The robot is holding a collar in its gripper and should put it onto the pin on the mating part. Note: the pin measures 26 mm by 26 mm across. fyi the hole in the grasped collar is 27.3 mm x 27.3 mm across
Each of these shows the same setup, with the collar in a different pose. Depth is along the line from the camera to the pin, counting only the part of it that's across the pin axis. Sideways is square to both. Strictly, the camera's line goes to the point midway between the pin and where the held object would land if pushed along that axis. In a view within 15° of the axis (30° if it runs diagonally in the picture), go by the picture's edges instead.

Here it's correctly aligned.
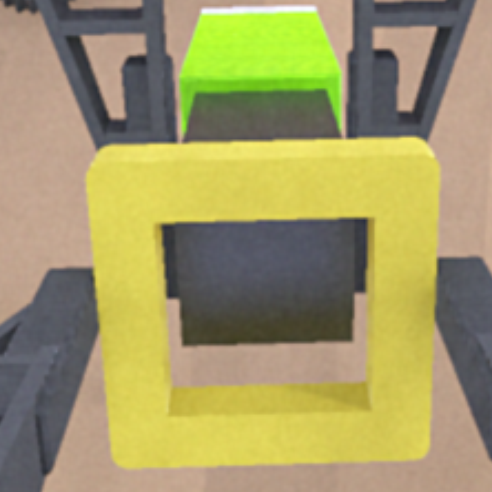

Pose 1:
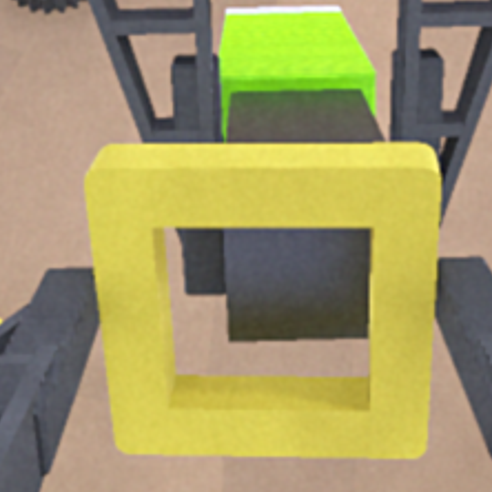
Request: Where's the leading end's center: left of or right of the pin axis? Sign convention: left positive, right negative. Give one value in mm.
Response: 6.5
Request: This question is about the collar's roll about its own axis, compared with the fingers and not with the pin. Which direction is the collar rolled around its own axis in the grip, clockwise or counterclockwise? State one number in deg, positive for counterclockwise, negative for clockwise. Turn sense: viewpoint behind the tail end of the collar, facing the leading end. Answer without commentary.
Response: 0
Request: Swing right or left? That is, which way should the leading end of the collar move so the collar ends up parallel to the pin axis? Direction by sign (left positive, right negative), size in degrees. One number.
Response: 5
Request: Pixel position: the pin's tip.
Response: (312, 261)
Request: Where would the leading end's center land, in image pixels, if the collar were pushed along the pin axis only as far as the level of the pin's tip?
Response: (268, 257)

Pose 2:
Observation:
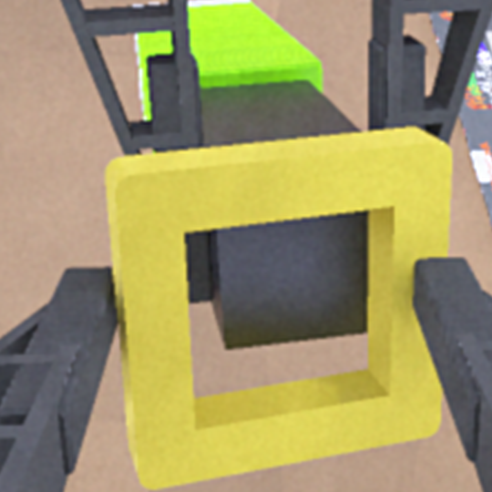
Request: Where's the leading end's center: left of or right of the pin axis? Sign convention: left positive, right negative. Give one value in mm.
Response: 6.5
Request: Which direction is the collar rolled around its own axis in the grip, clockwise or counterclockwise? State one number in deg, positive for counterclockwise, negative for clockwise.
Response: 0
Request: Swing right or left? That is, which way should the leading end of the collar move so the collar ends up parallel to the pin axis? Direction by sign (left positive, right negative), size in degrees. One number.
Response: -7
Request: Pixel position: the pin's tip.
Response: (308, 259)
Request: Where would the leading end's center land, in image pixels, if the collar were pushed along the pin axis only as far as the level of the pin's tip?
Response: (264, 271)

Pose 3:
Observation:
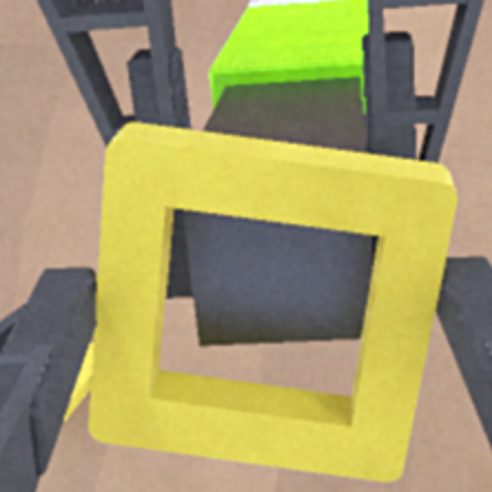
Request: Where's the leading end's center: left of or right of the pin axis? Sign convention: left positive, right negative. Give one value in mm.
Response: 1.1
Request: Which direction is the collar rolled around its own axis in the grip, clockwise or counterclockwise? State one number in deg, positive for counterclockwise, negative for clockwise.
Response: -8
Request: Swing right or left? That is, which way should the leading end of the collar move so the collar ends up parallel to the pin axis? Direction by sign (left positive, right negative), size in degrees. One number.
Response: 0
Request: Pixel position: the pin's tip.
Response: (280, 260)
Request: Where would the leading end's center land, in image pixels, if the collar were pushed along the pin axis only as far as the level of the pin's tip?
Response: (270, 275)

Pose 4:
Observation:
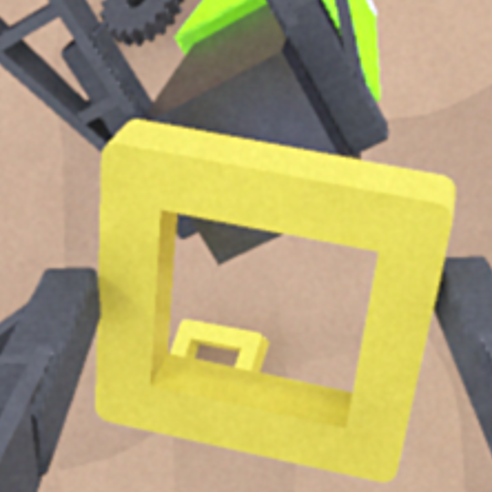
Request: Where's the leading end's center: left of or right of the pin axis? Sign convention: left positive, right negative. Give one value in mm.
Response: -7.5
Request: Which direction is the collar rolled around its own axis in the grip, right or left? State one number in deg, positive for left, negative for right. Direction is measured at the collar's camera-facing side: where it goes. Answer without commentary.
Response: -7
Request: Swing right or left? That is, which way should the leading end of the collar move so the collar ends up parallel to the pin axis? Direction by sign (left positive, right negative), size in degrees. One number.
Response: 6
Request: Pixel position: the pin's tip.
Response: (248, 163)
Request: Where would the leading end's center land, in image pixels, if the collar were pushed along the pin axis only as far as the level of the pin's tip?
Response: (283, 219)
